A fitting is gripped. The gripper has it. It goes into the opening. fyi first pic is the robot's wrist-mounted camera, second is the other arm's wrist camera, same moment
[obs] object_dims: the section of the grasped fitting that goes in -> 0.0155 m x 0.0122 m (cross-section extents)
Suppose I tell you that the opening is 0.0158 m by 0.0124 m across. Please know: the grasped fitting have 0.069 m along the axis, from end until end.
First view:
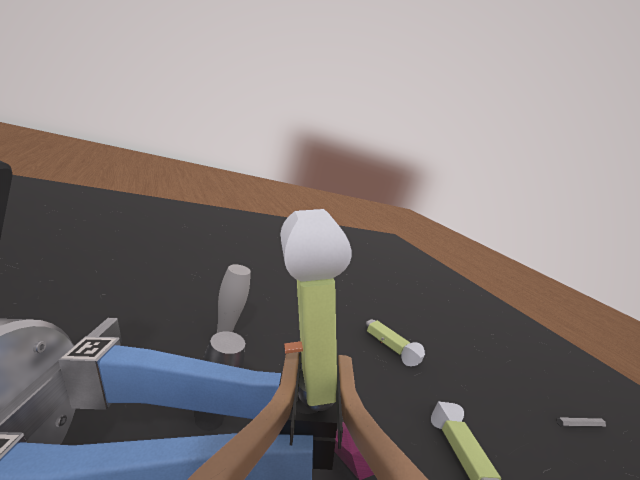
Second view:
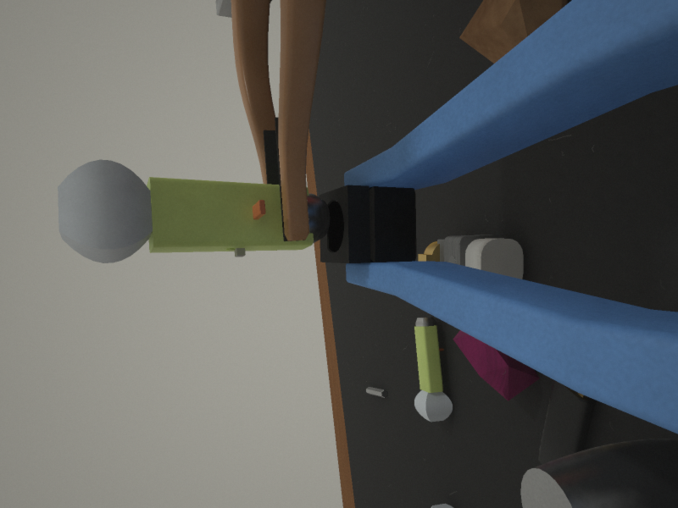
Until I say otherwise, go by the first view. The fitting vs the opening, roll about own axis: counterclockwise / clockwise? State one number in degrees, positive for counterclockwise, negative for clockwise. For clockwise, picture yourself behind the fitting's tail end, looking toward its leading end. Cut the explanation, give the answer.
10

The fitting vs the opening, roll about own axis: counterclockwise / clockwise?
Counterclockwise

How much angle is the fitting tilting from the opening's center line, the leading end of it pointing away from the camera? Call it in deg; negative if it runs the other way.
0

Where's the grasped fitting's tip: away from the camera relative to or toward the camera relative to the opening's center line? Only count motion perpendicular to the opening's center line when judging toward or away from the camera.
Toward

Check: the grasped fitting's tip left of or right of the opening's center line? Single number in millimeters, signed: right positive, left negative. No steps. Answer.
4.6

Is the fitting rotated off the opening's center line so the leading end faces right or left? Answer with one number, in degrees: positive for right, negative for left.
6

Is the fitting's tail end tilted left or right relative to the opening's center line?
Left

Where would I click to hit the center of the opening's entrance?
[307, 395]

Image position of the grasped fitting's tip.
[319, 397]

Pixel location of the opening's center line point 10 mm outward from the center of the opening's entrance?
[308, 374]

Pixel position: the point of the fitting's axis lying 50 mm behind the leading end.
[314, 272]

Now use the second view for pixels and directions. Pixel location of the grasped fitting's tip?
[320, 219]

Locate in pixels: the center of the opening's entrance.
[332, 226]

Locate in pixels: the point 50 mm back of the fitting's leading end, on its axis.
[148, 215]

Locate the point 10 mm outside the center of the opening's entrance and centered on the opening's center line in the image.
[302, 226]

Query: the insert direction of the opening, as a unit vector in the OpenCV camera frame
[0.92, -0.03, 0.40]

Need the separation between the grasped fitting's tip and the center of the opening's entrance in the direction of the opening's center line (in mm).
2.2 mm

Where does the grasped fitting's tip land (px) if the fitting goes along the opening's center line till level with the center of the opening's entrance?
[327, 219]

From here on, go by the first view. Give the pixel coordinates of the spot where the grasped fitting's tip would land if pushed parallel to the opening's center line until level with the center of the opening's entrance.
[319, 402]
